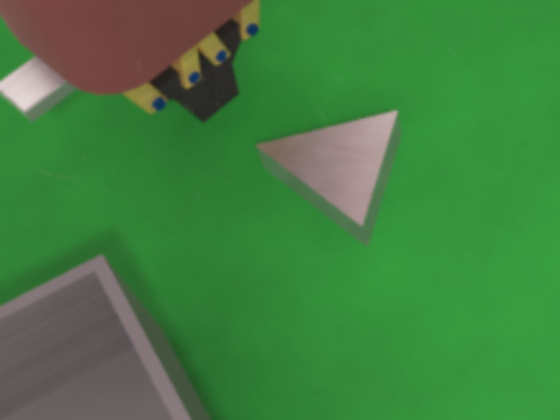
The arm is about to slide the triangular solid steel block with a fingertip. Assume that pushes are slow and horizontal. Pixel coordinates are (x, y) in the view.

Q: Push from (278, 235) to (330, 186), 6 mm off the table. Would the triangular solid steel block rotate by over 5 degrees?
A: No
